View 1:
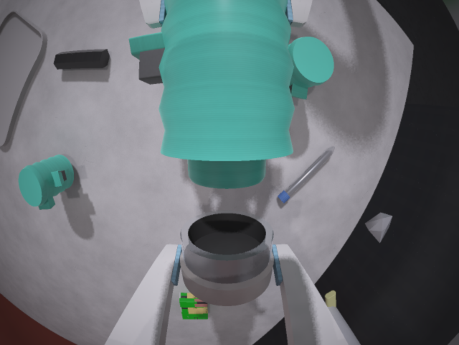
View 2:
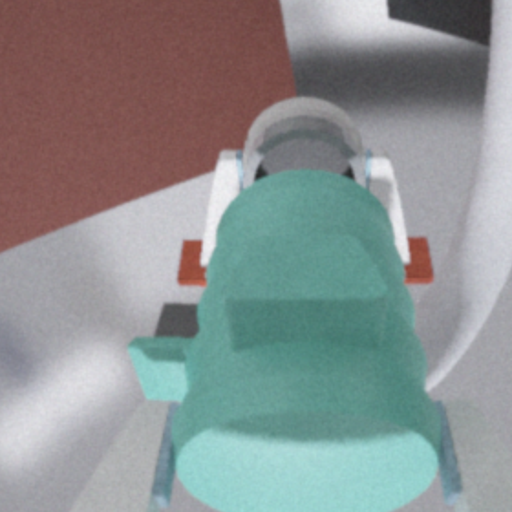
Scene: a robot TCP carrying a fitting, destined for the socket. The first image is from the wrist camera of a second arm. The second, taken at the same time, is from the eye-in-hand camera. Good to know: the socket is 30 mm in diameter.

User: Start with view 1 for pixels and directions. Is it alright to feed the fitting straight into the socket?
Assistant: Yes. It's lined up and straight, so push it straight in.
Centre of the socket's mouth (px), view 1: x=226, y=230
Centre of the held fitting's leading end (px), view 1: x=226, y=176
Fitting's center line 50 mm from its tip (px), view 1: x=226, y=33
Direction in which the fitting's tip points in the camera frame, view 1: [0.00, 0.97, 0.24]
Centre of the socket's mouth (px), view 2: x=304, y=185
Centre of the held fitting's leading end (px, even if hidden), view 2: x=304, y=227
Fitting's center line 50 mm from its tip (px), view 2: x=306, y=385
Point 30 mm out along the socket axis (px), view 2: x=305, y=246
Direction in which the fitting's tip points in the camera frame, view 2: [0.00, -0.56, 0.83]
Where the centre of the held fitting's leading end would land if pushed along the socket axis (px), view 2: x=304, y=185
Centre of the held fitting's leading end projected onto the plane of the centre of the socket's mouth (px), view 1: x=226, y=230
